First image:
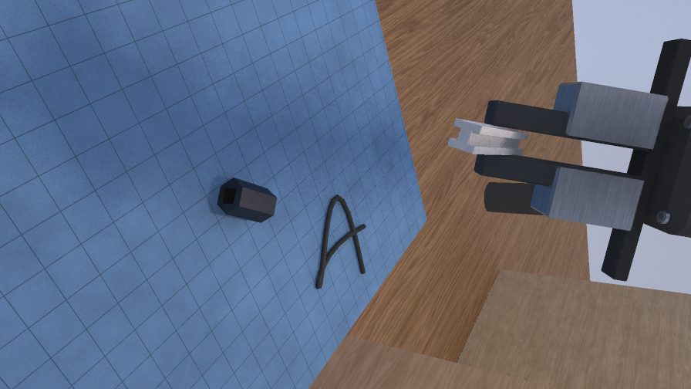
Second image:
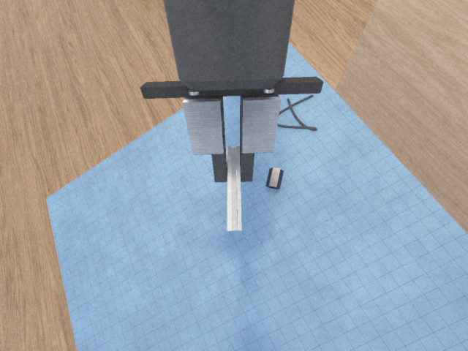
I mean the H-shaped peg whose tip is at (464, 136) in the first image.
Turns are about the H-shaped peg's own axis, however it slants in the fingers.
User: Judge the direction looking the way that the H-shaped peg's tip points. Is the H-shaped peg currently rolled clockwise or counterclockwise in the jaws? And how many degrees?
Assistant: 7 degrees counterclockwise
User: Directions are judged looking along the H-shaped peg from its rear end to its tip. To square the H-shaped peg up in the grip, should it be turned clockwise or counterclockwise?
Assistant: clockwise
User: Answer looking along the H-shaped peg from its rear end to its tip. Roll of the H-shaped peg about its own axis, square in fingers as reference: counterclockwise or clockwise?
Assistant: counterclockwise
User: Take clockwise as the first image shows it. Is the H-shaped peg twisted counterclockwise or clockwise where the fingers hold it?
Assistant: clockwise
